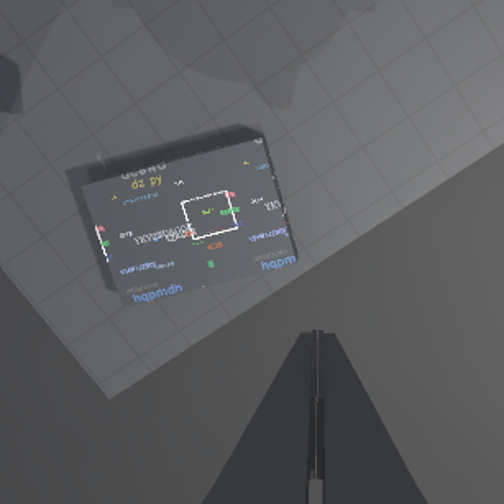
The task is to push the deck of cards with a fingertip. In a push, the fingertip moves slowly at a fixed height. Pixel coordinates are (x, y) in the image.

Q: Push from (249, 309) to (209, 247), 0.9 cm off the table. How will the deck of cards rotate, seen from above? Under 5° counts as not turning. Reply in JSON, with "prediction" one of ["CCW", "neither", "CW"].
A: {"prediction": "neither"}
